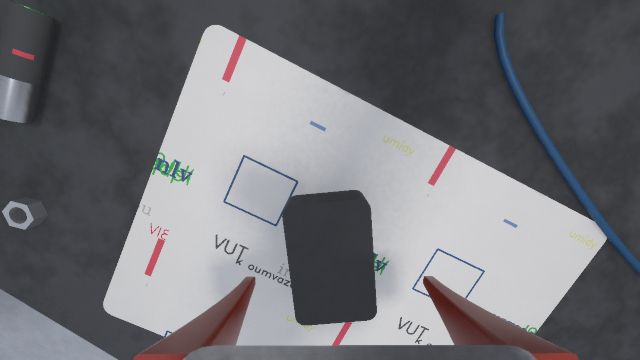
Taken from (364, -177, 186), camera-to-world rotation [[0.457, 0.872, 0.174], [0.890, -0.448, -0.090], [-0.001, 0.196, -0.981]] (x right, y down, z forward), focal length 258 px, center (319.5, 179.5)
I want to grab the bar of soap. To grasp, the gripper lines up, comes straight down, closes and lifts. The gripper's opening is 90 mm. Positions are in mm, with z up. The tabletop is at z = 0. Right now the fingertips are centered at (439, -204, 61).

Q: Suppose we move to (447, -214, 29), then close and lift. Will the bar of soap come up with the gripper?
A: No

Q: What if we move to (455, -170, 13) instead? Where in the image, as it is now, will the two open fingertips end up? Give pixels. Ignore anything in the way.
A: (324, 239) and (450, 238)

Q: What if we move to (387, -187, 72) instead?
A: (224, 186) and (422, 185)
